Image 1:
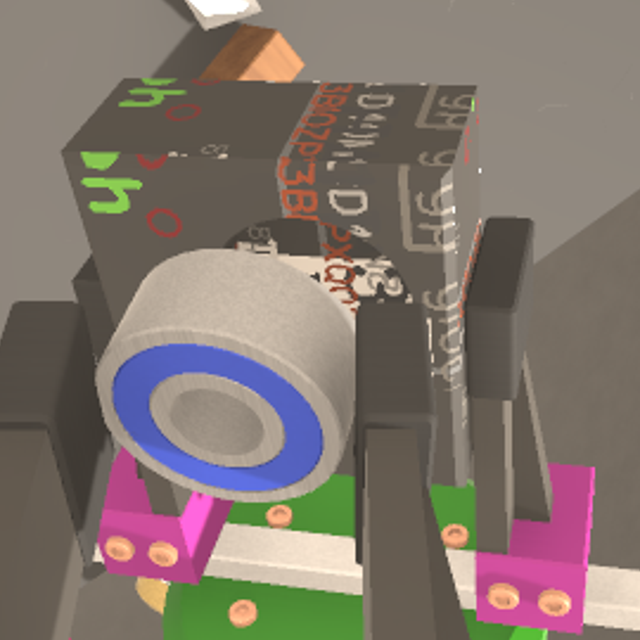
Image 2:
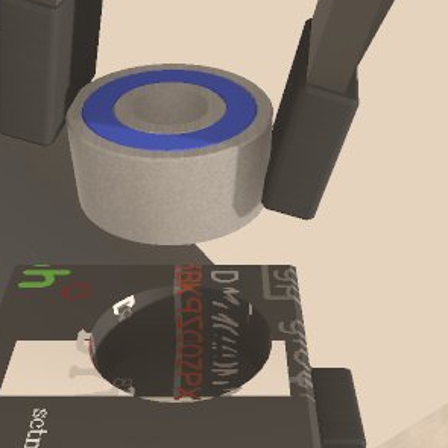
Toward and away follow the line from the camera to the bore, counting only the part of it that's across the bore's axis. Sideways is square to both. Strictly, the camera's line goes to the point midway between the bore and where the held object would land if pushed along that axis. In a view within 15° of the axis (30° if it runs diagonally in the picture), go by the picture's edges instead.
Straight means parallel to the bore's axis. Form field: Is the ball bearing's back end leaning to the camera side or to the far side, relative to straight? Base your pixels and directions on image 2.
The back end leans 4° to the camera side.
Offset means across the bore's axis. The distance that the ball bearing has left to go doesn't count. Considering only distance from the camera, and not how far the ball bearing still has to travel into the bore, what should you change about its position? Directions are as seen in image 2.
Move it closer to the camera
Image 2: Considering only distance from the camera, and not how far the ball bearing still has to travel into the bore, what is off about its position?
It is too far from the camera
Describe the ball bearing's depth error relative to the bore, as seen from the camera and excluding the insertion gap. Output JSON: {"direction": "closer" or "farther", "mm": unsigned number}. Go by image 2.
{"direction": "farther", "mm": 9.6}
